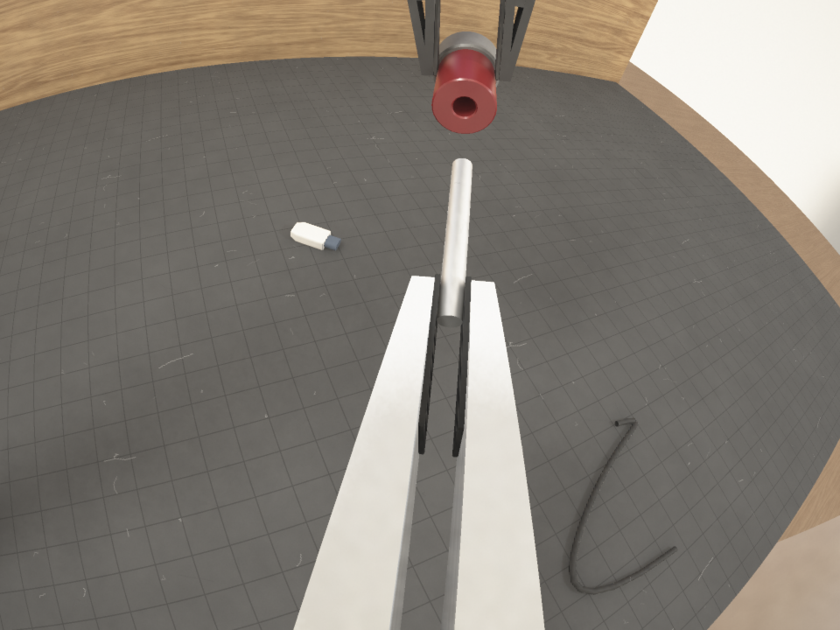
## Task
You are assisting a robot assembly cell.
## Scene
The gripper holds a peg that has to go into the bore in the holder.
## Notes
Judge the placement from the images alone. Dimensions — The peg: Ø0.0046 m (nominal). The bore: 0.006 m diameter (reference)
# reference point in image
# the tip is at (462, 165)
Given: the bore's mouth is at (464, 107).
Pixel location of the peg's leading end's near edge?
(462, 158)

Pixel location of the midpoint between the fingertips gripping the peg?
(451, 295)

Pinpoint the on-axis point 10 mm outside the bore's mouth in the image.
(462, 127)

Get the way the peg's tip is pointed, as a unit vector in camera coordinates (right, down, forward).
[0.11, -0.87, 0.48]

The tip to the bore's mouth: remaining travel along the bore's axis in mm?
20.1 mm

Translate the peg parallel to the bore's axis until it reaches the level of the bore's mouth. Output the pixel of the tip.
(465, 121)

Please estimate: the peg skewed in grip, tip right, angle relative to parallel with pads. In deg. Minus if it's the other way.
1

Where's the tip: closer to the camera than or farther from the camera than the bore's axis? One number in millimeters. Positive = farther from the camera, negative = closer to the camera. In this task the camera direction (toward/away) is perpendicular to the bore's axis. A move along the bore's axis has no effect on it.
4.2

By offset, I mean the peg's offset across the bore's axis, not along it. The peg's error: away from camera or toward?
Away from the camera.

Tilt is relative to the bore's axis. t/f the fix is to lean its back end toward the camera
true

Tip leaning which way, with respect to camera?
Toward the camera.
